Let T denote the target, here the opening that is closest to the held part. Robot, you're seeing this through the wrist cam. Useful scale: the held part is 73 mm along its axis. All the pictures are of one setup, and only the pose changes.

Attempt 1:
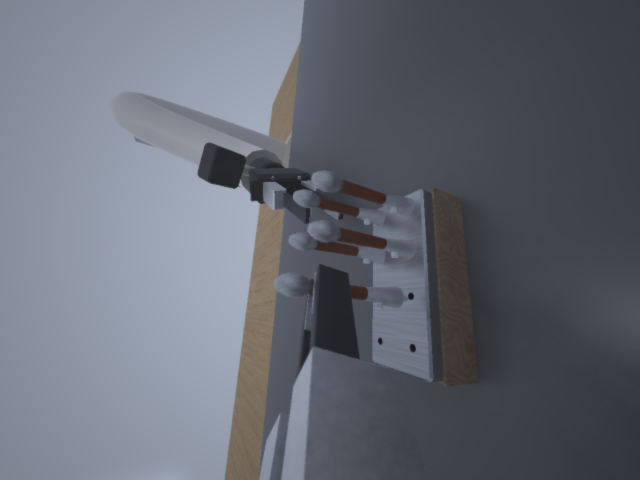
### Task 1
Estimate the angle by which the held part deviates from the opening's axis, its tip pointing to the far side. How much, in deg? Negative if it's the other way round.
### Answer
-3

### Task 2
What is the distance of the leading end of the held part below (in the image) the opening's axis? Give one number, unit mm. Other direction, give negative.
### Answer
1.6

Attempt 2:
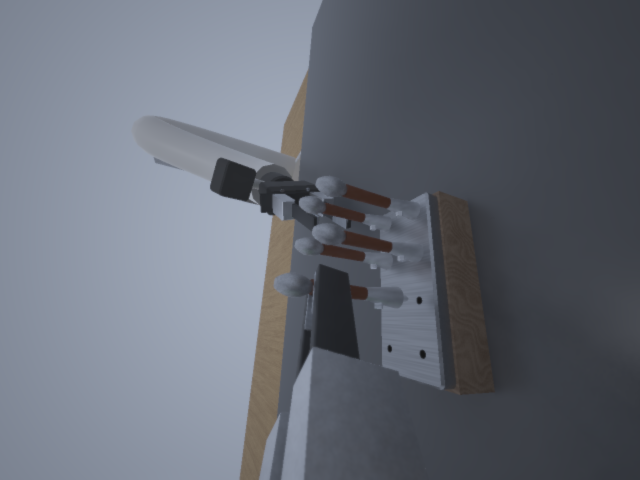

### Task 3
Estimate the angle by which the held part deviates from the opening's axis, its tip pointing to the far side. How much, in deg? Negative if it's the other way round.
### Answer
0

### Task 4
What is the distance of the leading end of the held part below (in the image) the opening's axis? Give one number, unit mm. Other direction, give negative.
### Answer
-0.1

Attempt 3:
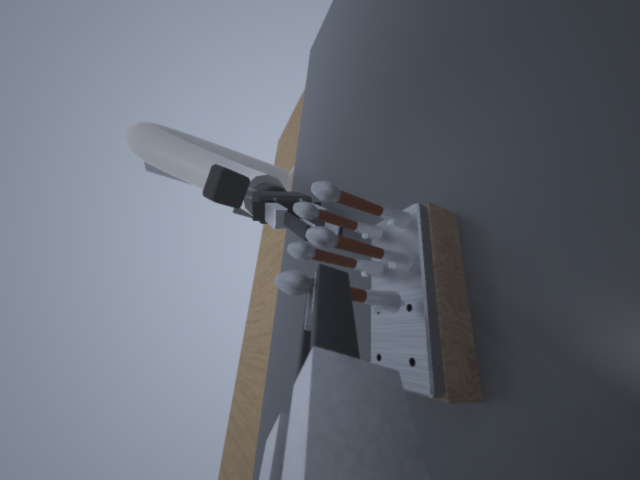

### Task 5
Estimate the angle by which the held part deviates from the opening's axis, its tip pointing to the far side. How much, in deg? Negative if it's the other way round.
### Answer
0

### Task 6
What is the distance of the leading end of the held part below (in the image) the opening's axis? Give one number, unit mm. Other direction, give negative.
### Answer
-1.6

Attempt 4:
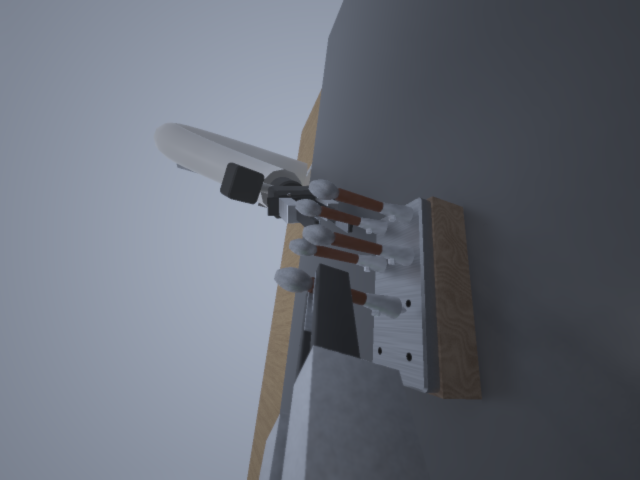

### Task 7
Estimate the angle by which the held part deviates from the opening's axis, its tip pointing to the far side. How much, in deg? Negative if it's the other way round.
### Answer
3

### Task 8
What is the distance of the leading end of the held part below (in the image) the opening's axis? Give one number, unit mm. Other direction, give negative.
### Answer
4.0

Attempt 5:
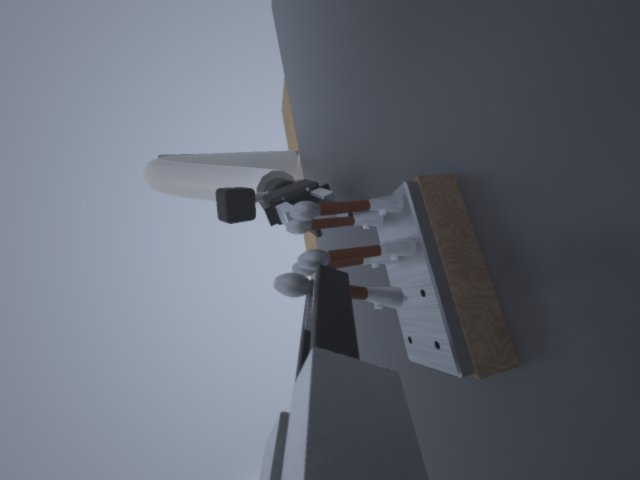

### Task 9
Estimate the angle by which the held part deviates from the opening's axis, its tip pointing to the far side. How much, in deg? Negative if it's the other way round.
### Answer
13

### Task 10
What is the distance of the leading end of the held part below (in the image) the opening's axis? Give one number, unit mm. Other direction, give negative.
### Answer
1.3

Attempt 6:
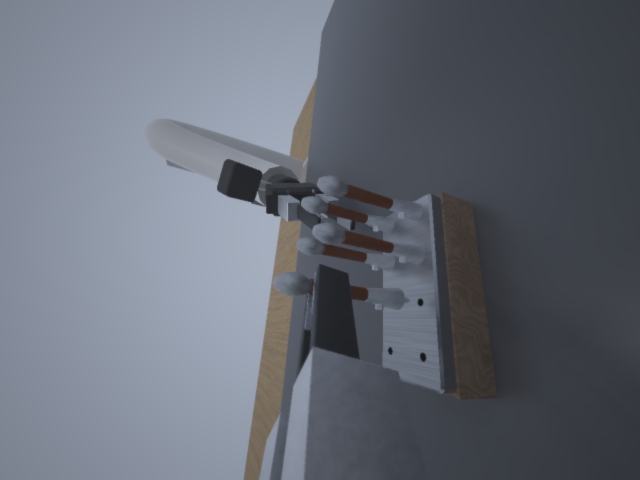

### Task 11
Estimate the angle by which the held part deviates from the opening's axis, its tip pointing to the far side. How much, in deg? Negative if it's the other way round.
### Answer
0

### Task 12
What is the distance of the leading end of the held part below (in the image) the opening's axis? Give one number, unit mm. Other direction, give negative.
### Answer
0.0

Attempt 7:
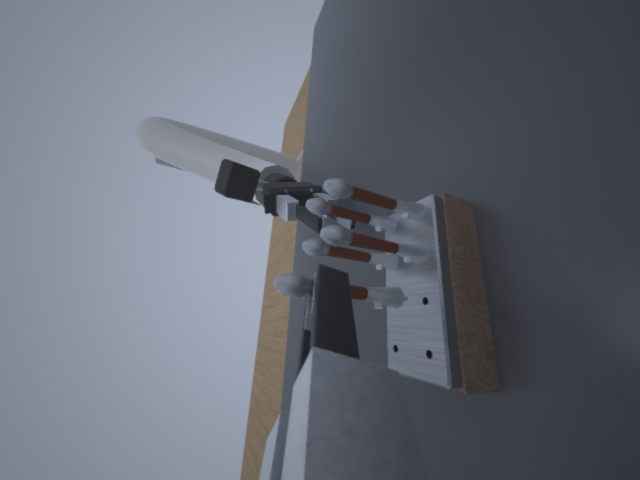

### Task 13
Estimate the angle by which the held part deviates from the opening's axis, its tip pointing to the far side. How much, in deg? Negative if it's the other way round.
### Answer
0
